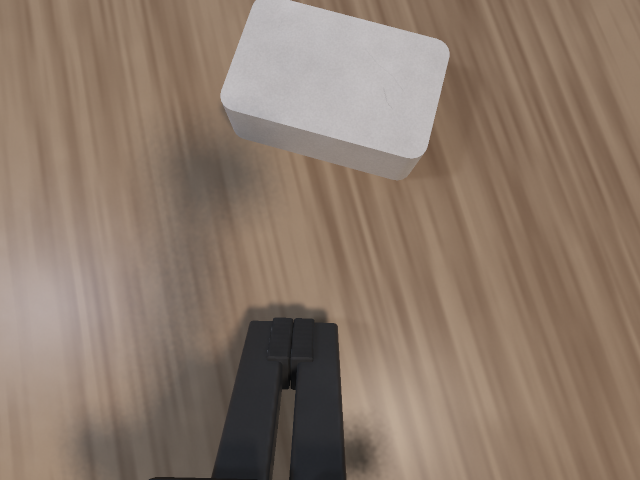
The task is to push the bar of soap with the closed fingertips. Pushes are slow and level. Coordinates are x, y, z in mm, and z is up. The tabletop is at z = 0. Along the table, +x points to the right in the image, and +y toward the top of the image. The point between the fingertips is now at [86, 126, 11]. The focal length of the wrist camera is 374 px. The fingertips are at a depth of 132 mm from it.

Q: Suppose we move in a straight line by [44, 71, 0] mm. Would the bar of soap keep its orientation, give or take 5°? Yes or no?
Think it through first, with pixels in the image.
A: The push goes from [293, 333] to [409, 145].
In the image, it goes mostly up.
The center of mass is at [335, 91].
The push's line passes right of the center of mass.
Pushing up, right of the center of mass, turns it counterclockwise.
Answer: No

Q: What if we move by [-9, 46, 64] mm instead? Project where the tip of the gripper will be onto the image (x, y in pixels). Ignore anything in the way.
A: [239, 121]

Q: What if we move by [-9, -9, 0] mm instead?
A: [266, 359]

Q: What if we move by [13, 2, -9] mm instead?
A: [330, 326]

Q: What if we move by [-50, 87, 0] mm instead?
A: [169, 105]

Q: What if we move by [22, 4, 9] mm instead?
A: [358, 322]

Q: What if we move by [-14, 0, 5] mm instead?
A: [251, 333]
